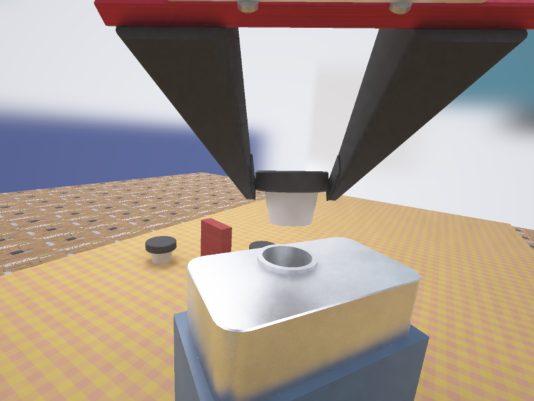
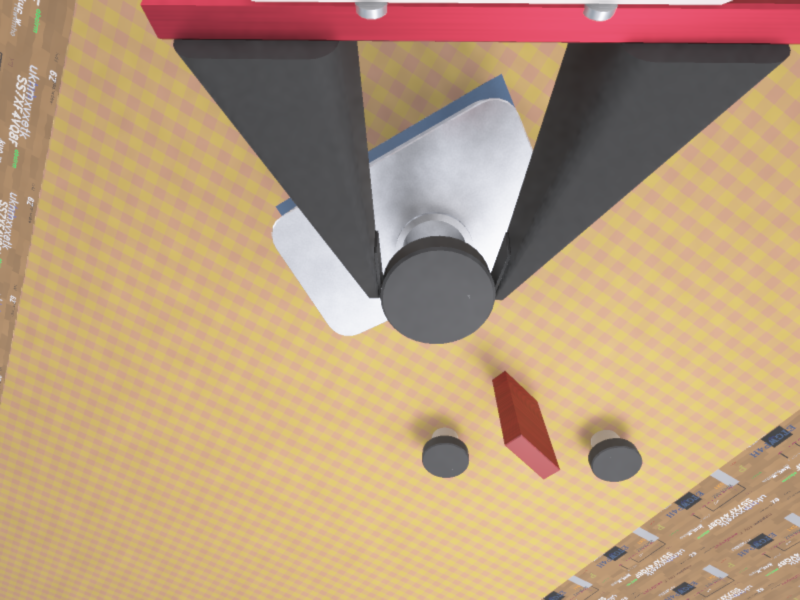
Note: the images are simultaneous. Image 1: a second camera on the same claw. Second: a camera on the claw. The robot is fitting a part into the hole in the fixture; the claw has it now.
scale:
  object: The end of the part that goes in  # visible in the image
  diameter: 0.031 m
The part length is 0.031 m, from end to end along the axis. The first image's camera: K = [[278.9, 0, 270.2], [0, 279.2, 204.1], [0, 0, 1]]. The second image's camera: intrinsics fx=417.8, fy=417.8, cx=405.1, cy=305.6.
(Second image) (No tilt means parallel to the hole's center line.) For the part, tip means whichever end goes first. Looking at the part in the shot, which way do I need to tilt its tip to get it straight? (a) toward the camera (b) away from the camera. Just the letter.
b
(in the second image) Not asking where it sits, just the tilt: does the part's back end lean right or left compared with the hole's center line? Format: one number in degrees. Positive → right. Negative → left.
+3
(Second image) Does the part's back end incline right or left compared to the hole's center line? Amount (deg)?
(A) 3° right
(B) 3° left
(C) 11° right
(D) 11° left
A
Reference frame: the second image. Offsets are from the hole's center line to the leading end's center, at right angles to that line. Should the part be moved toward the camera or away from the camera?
away from the camera
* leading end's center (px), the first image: (290, 222)
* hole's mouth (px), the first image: (287, 255)
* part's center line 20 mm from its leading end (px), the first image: (291, 189)
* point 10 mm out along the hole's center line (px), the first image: (288, 241)
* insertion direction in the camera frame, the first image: [-0.07, 0.97, 0.24]
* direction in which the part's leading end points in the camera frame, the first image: [-0.01, 0.99, 0.11]
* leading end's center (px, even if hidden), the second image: (434, 262)
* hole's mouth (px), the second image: (434, 252)
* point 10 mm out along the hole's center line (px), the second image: (434, 259)
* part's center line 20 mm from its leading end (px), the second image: (436, 285)
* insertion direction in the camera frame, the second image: [0.07, -0.43, 0.90]
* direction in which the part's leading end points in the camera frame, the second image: [0.01, -0.55, 0.84]
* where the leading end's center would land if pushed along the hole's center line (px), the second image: (434, 246)
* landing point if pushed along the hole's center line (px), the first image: (287, 257)
